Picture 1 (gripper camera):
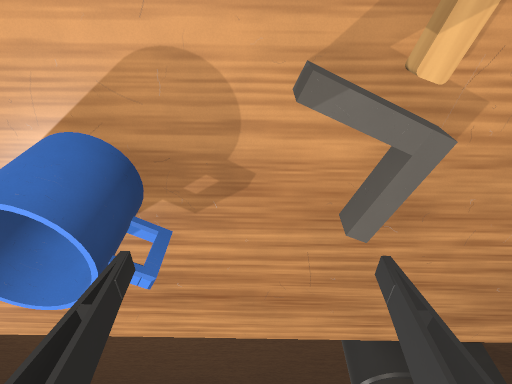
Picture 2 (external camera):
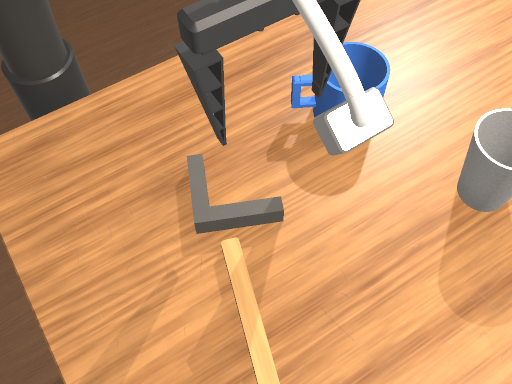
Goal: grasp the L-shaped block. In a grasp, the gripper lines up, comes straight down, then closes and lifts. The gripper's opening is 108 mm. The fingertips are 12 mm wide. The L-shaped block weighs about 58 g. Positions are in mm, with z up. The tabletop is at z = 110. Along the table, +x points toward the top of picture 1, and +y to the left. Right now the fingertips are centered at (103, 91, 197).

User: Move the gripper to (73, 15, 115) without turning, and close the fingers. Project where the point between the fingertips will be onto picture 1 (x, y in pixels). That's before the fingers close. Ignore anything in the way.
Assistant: (362, 205)

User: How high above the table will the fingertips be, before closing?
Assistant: 5 mm

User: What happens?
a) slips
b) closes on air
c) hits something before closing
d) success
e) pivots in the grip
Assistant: d
